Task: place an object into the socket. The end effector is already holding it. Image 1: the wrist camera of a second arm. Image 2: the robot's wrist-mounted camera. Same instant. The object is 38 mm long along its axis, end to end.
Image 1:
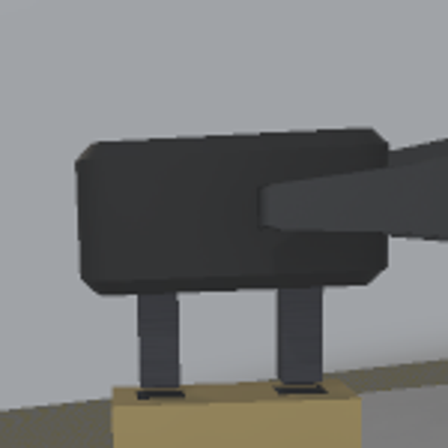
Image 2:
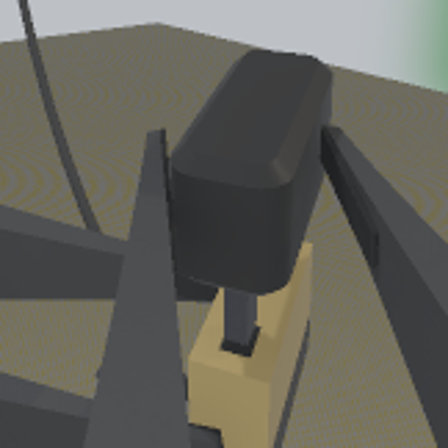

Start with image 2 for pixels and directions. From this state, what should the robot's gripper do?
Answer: It's lined up and straight, so guide it straight in.
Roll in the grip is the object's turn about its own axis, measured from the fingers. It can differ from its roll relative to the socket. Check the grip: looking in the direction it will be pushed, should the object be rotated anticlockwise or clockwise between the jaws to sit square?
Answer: It should be rotated anticlockwise between the jaws.
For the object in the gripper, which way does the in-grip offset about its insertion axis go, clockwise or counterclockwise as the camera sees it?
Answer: clockwise
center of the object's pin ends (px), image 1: [229, 384]
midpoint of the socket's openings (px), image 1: [229, 392]
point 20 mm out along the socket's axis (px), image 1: [228, 266]
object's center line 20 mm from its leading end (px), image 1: [227, 258]
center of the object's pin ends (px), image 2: [256, 289]
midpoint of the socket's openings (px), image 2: [256, 295]
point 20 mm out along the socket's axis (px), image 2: [257, 199]
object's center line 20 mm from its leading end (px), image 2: [257, 193]
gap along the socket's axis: 1.3 mm
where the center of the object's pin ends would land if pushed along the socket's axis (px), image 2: [256, 295]
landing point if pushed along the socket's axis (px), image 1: [229, 392]
